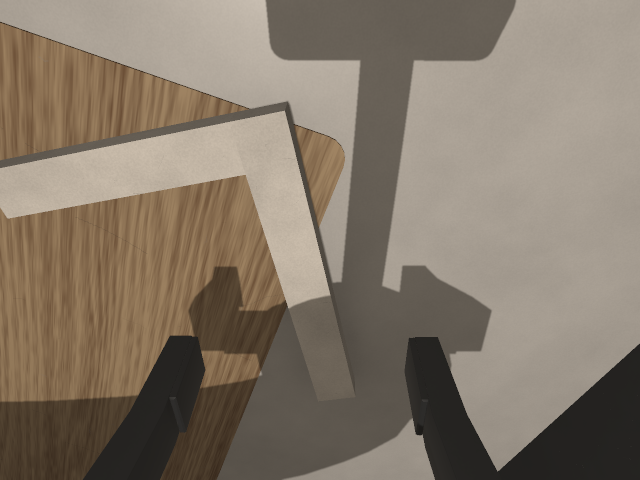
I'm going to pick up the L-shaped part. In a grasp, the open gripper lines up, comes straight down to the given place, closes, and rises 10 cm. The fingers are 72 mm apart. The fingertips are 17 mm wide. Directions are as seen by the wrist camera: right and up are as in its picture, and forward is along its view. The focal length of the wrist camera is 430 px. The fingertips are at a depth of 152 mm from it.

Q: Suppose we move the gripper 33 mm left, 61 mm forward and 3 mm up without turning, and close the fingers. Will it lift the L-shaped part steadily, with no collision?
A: No
